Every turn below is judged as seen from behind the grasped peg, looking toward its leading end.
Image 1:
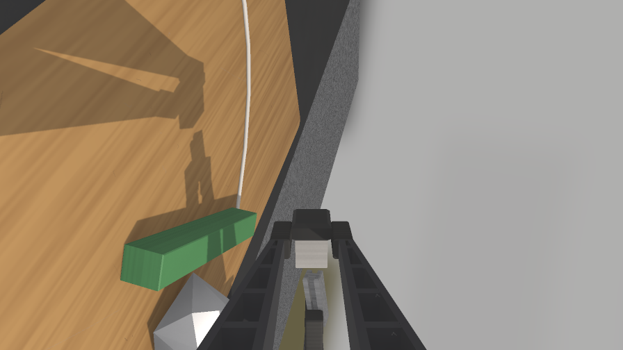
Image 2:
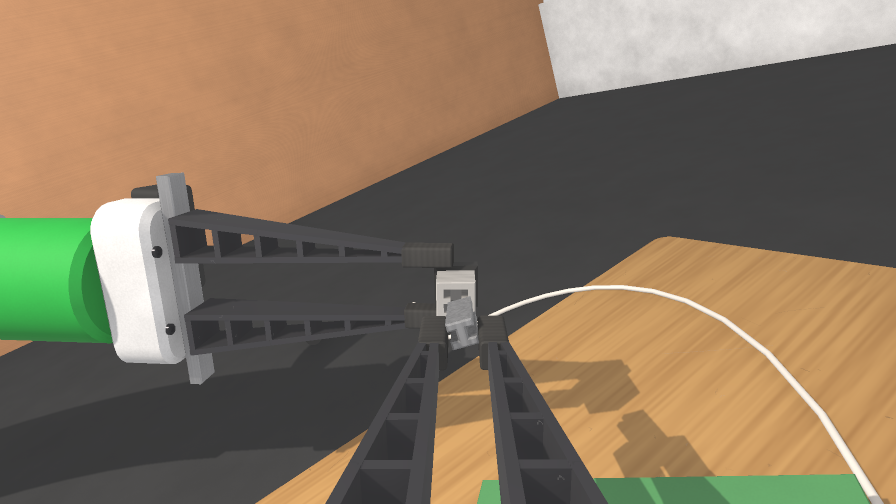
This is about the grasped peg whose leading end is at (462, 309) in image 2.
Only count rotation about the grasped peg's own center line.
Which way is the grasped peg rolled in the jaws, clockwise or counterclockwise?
counterclockwise
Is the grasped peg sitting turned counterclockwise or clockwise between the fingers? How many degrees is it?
16° counterclockwise
